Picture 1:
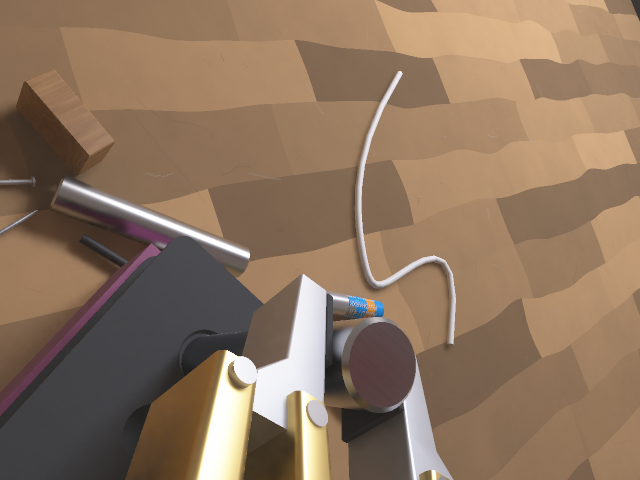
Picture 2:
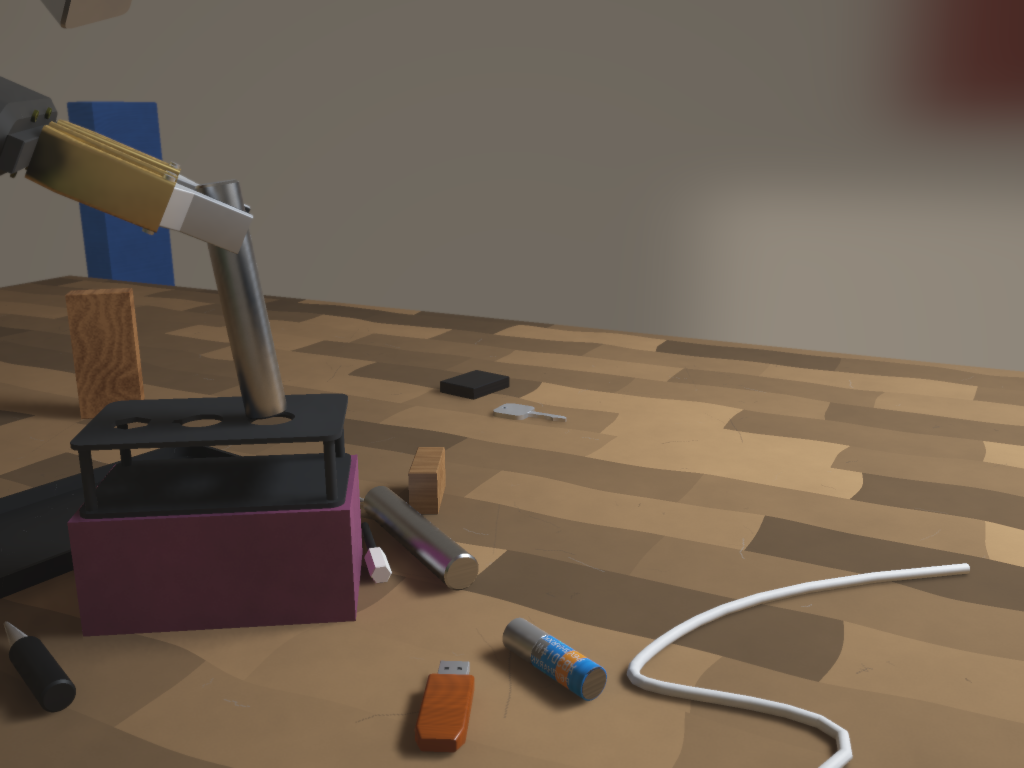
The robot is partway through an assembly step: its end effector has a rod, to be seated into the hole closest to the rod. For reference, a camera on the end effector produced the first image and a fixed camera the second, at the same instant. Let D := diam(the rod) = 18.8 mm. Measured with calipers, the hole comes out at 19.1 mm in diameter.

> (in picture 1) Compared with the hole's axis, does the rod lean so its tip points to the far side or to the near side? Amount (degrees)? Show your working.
Tip at [205, 361]
50 mm back along its center line: [264, 362]
If it were straight, that would be at [277, 344]
The difference has a component of 15.9 px to the near side
At about 2.97 px/mm, that's 15.9 / 2.97 = 5.4 mm
Its back end leans asin(5.4 / 50) = 6° that way, so its tip points to the far side
Final answer: Far side, 6°

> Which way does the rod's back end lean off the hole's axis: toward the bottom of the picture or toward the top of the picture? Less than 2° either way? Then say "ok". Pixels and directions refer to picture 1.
Down

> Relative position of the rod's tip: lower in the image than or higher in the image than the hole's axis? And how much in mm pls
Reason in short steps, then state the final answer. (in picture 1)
Tip at [205, 361], hole at [205, 358]
Gap along the axis ≈ 2.3 mm
Pushed straight in, it lands at [203, 362]
Its miss has a component of 3.4 px toward the bottom of the picture
Scale that way ≈ 2.75 px/mm
Offset = 3.4 / 2.75 = 1.2 mm
Final answer: Lower, 1.2 mm

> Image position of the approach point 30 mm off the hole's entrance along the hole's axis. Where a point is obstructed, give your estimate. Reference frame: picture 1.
[243, 348]

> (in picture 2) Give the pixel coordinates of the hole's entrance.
[271, 418]

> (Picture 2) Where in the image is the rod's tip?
[267, 413]

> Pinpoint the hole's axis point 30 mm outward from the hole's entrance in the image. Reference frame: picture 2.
[266, 354]

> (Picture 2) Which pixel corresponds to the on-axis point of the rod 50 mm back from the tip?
[244, 307]

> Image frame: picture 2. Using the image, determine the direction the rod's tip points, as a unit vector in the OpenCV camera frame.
[0.14, 0.95, 0.27]

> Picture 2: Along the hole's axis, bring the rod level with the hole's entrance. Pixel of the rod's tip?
[267, 418]

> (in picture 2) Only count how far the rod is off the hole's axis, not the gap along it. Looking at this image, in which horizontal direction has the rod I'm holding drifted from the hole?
To the left.

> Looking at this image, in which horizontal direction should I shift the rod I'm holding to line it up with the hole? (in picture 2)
To the right.
